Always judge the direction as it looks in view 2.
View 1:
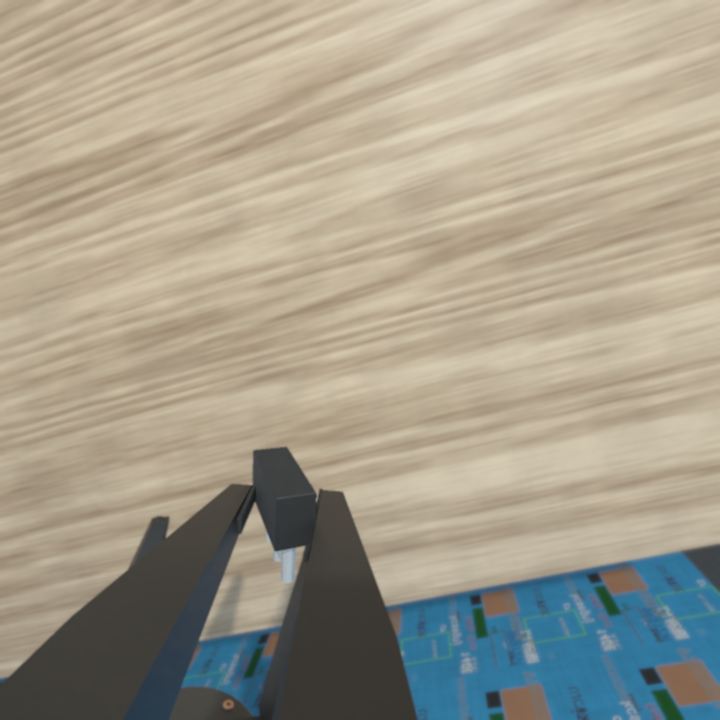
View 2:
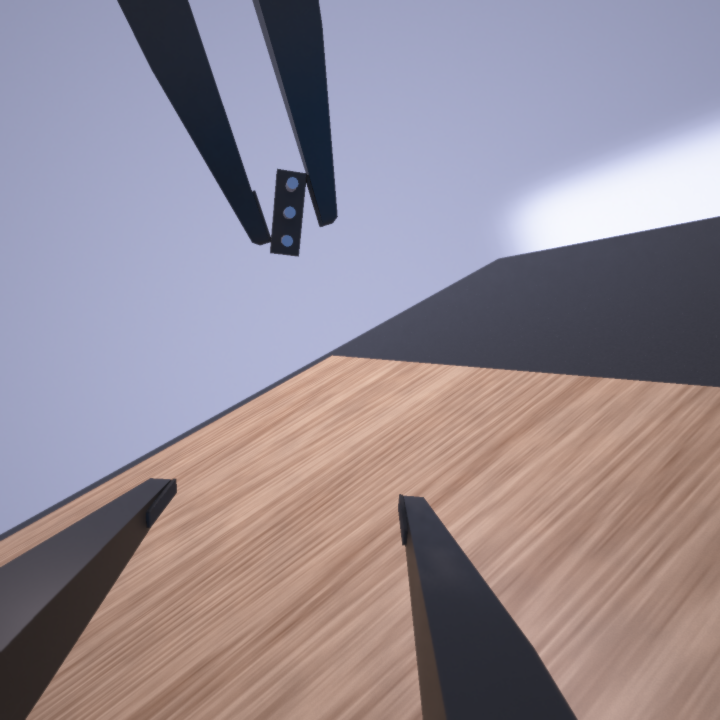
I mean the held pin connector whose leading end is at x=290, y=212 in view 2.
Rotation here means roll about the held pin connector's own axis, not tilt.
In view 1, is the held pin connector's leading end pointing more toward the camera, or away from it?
Away
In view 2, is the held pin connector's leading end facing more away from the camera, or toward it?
Toward
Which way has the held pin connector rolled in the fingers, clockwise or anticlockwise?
Clockwise
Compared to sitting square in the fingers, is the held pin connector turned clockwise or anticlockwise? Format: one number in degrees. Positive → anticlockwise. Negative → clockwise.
-24
